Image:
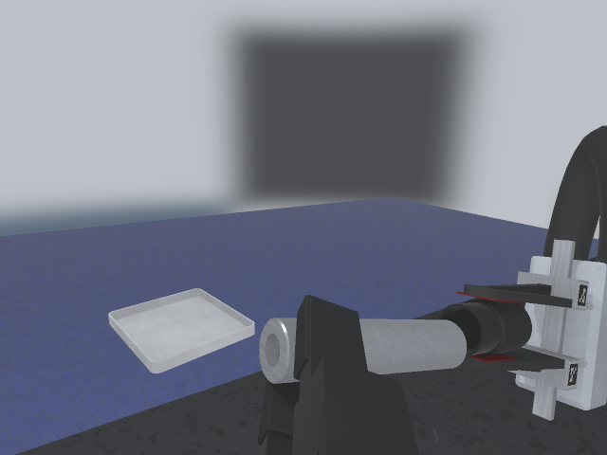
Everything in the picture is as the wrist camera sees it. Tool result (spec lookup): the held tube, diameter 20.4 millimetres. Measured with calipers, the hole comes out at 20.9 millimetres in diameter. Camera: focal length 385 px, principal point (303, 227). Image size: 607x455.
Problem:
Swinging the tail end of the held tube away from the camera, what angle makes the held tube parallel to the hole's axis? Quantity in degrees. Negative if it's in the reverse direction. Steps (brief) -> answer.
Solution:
If it were straight, the held tube would be seen about 34° from end-on
It's seen about 38° from end-on
Its tail end leans 38 - 34 = 4° away from the camera, so its leading end points towards the camera
=> -4

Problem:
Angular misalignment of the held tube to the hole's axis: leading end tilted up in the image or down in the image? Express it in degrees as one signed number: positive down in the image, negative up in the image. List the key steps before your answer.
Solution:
Leading end at (446, 343)
50 mm back along its center line: (358, 346)
If it were straight, that would be at (366, 356)
The difference has a component of 10.9 px up in the image
At about 2.87 px/mm, that's 10.9 / 2.87 = 3.8 mm
Its tail end leans asin(3.8 / 50) = 4° that way, so its leading end points down in the image
=> 4
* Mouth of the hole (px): (459, 329)
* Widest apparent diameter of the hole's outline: 48 px
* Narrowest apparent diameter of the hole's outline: 40 px
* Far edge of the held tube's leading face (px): (428, 346)
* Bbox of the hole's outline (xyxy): [439, 306, 481, 353]
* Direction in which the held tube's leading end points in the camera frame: [0.85, 0.13, 0.52]
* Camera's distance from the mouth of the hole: 19.7 cm
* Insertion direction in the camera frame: [0.80, 0.08, 0.59]
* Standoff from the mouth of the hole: 11.5 mm
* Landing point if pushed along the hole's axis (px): (460, 341)
